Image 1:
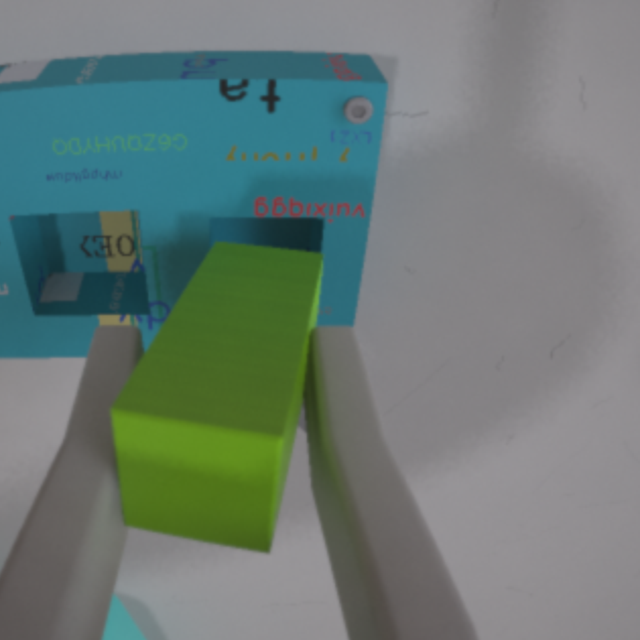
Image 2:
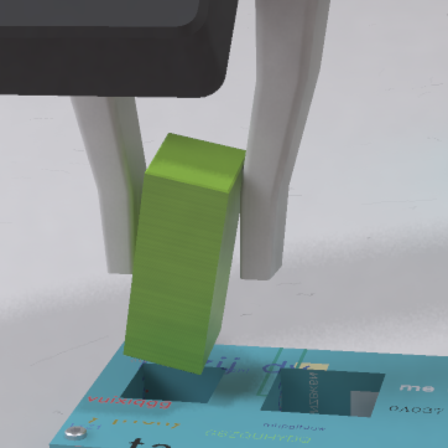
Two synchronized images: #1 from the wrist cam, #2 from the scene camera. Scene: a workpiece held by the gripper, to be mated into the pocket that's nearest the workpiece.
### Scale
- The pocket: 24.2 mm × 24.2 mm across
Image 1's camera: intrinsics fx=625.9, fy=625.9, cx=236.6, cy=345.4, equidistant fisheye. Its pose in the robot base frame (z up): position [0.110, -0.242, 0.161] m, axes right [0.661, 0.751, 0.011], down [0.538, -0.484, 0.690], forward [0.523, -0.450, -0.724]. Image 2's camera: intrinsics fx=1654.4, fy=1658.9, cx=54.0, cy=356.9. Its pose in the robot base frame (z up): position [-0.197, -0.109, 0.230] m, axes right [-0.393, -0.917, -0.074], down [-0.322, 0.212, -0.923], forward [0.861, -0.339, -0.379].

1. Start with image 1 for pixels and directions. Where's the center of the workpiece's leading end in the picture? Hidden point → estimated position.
(266, 294)

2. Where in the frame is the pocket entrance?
(265, 264)

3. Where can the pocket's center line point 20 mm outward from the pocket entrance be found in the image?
(270, 324)

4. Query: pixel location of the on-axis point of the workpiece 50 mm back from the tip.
(206, 454)

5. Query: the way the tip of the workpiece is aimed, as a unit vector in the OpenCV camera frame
[0.20, -0.51, 0.84]

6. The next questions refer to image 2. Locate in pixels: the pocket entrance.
(174, 382)

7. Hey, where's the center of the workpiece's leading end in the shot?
(172, 343)

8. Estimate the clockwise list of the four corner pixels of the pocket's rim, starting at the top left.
(143, 363), (227, 367), (207, 403), (119, 397)

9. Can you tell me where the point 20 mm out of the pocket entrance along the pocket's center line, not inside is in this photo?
(170, 313)

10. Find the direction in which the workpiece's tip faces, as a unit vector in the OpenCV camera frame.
[-0.07, 0.79, 0.61]

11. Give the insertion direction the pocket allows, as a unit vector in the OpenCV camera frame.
[0.07, 0.92, 0.38]

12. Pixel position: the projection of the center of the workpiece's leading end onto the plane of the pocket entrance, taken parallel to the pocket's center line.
(174, 384)

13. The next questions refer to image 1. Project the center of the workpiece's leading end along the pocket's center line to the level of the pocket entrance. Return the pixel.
(264, 260)

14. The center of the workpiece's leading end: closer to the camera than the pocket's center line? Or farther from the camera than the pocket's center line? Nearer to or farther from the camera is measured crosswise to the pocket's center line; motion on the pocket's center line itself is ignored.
Closer

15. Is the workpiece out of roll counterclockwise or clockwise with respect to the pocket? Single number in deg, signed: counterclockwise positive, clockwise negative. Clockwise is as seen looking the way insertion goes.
-1

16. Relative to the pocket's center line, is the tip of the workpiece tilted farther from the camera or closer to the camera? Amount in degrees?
Farther, 14°

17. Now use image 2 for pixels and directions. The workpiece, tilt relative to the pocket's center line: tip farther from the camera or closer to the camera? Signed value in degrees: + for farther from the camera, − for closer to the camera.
15
